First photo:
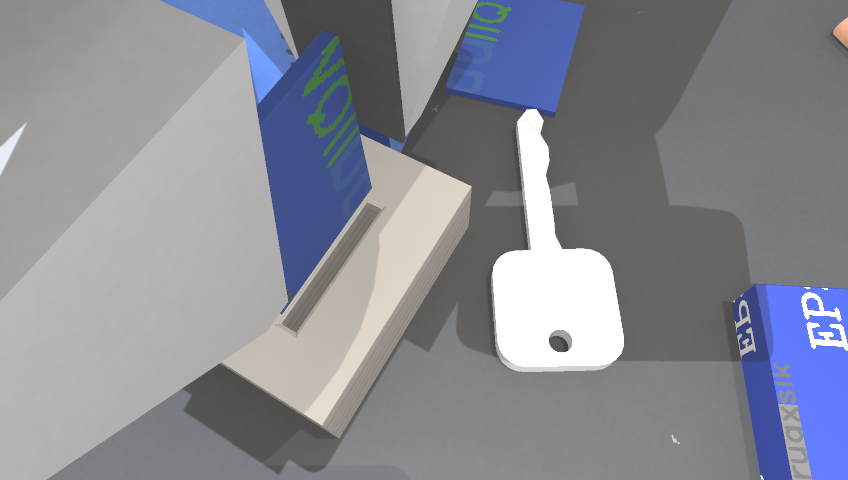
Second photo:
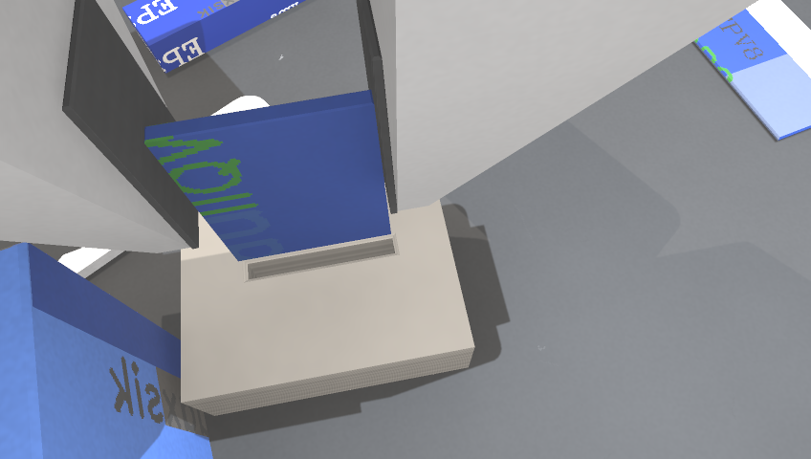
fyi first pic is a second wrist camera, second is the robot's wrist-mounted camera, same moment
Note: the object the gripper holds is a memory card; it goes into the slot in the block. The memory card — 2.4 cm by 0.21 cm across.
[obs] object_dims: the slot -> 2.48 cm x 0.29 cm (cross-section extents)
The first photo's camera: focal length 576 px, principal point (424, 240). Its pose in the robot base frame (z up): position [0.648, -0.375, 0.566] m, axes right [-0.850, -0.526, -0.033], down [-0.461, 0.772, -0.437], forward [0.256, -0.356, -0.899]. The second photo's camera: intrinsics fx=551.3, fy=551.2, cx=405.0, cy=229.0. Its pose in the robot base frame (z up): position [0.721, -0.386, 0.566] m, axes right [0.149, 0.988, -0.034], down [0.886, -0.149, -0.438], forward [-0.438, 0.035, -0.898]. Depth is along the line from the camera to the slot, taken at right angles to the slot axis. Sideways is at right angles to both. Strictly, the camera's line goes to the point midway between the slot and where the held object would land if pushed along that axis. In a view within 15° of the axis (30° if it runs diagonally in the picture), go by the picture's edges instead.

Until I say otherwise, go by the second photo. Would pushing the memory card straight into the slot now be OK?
Yes. It's lined up and straight, so guide it straight in.
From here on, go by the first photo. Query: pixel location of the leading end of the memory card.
(323, 245)
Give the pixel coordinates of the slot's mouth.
(332, 262)
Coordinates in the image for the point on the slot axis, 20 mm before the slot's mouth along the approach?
(305, 200)
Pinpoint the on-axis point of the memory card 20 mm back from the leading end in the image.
(292, 173)
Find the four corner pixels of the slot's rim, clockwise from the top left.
(366, 200), (381, 207), (295, 331), (280, 322)
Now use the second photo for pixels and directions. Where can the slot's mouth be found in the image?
(320, 257)
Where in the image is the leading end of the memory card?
(314, 242)
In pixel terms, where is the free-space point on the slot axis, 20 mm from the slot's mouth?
(295, 198)
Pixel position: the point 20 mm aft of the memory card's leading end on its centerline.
(285, 175)
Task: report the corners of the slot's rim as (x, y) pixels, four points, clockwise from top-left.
(246, 262), (392, 236), (395, 251), (247, 278)
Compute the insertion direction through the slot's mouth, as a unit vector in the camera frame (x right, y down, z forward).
[0.03, 0.44, 0.90]
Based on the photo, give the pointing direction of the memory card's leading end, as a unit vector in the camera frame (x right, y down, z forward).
[0.03, 0.44, 0.90]
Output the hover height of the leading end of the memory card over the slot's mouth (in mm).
6.3 mm
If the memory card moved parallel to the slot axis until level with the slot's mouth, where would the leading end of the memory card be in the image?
(321, 258)
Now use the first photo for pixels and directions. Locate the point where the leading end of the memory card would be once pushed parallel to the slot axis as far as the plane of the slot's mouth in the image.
(331, 262)
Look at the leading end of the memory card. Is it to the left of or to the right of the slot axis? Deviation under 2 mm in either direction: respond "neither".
neither
